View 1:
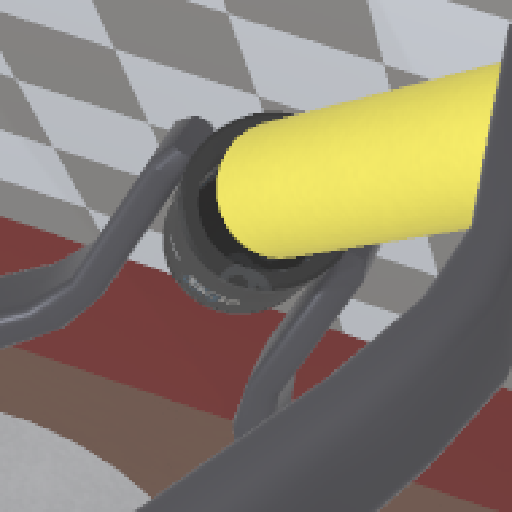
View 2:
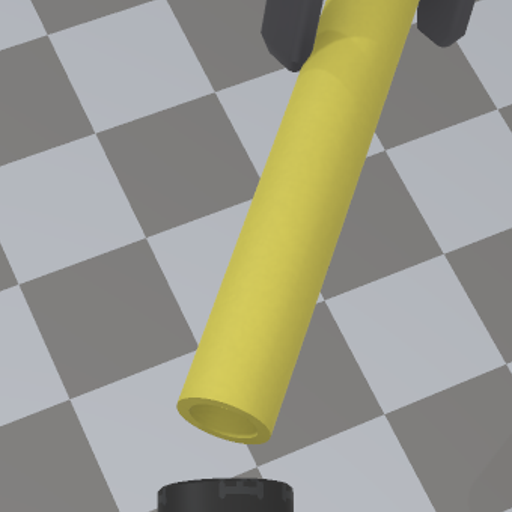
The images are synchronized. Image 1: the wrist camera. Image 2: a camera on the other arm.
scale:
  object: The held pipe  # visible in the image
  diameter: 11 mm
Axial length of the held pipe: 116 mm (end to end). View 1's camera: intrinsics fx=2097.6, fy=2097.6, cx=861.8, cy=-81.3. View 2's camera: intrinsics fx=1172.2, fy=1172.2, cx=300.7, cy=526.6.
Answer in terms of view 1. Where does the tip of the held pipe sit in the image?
(281, 189)

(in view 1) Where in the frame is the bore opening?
(272, 199)

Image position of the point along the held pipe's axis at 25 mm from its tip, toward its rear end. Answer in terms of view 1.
(447, 154)

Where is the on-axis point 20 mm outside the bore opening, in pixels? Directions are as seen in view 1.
(296, 168)

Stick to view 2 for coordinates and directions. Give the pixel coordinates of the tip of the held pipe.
(223, 421)

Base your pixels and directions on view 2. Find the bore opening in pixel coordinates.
(225, 488)

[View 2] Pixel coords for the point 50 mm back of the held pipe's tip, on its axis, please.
(351, 61)

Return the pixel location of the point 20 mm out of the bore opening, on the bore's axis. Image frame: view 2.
(220, 311)

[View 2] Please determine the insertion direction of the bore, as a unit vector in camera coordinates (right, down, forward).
[0.04, 0.99, -0.12]

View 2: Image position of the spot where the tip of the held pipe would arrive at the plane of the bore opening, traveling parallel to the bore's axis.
(225, 488)

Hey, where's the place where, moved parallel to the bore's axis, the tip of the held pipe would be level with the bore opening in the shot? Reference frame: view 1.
(272, 199)

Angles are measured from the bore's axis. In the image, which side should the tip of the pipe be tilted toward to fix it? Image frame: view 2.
Right

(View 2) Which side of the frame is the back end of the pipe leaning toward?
Right

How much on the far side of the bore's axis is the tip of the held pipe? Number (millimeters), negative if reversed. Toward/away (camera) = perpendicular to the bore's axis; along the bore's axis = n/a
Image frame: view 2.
0

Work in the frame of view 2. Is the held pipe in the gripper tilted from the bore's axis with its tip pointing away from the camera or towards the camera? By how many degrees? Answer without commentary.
towards, 10°

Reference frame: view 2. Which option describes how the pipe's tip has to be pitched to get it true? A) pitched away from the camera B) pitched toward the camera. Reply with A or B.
A

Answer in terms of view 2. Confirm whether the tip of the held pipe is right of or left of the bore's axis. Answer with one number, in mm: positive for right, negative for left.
0

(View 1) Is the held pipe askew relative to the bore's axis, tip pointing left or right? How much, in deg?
left, 22°
